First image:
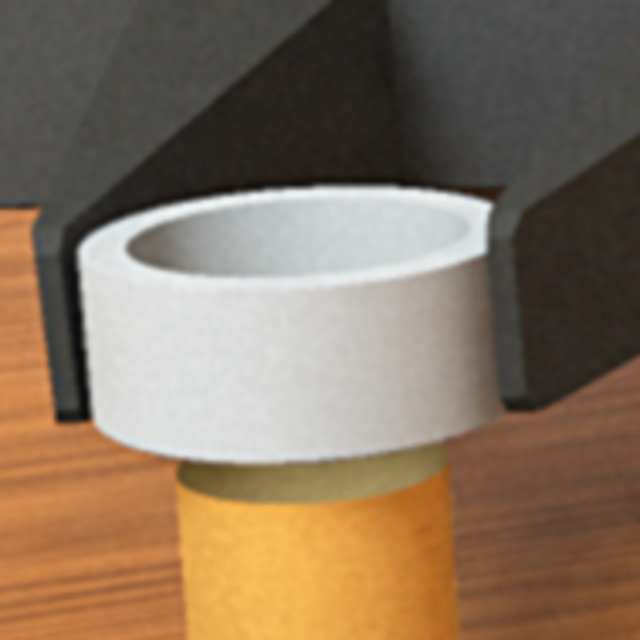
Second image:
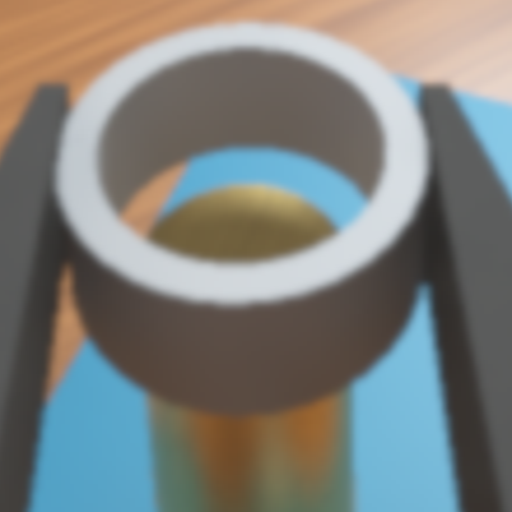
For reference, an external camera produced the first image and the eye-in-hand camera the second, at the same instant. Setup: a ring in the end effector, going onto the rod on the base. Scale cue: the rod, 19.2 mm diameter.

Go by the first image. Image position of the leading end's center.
(309, 402)
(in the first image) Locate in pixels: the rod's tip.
(312, 463)
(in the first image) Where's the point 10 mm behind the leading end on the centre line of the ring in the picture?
(299, 264)
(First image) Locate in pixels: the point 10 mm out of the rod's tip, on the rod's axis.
(302, 325)
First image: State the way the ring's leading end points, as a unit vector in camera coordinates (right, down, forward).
[0.05, 0.96, 0.28]
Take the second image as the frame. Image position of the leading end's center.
(246, 253)
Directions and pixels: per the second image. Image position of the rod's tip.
(242, 268)
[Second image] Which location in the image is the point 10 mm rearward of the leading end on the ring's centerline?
(242, 163)
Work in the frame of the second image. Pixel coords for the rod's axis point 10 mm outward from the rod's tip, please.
(238, 181)
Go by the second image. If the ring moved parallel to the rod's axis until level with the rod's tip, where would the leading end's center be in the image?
(248, 286)
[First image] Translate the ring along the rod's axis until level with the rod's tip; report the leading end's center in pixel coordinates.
(313, 455)
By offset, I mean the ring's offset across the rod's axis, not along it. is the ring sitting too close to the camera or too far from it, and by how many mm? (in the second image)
too close to the camera, 1.9 mm
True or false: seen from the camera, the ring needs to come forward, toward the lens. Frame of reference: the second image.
False
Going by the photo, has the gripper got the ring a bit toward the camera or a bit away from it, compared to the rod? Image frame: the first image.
A bit away from the camera, 2.0 mm.
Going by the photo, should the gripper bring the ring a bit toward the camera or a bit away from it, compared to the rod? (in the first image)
A bit toward the camera, 2.0 mm.
